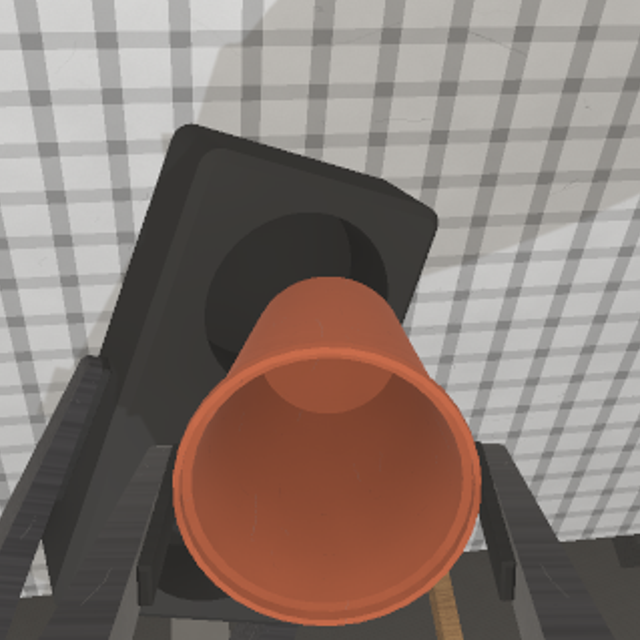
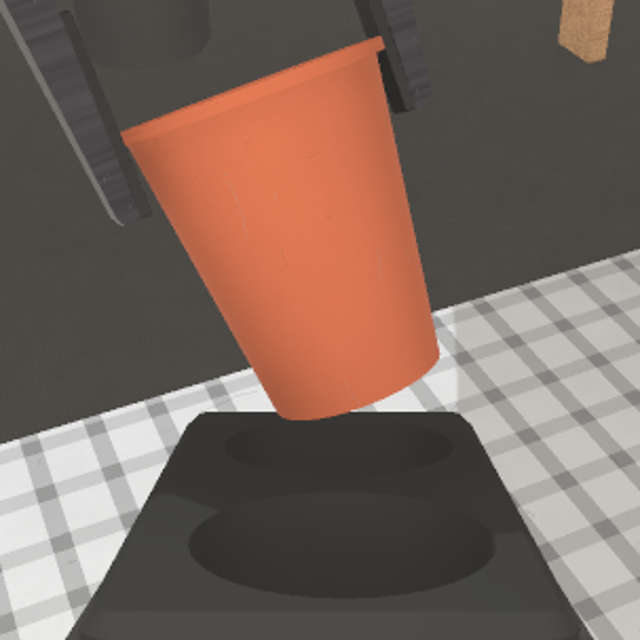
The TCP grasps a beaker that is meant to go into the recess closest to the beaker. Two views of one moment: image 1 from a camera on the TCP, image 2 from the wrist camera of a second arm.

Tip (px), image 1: [328, 347]
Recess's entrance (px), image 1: [299, 305]
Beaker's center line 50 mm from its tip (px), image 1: [327, 483]
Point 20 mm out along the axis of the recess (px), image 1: [335, 343]
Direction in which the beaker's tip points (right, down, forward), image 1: [-0.04, -0.23, 0.97]
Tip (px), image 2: [357, 379]
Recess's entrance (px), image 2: [338, 443]
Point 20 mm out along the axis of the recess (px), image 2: [338, 329]
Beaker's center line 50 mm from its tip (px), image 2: [251, 98]
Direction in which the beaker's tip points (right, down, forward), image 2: [0.34, 0.92, 0.20]
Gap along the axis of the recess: 12.0 mm
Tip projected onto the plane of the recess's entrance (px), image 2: [357, 449]
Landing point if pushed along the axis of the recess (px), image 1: [307, 324]

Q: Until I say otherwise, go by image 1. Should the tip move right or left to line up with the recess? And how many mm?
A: Left, 1.6 mm

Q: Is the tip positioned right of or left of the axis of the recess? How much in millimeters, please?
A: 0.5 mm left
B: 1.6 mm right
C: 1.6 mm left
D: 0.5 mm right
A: B

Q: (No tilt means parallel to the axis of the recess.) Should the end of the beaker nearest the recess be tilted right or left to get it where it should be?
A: left

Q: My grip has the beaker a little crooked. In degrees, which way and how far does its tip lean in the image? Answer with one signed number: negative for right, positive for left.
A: -21°

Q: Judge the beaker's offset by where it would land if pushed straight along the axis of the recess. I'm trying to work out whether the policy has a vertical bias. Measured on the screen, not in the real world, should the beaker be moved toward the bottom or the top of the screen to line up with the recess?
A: Top

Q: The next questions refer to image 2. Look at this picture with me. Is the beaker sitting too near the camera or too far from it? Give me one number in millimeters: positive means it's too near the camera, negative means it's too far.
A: +3.5 mm

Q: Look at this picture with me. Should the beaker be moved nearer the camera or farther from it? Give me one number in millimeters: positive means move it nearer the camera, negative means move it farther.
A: -3.5 mm
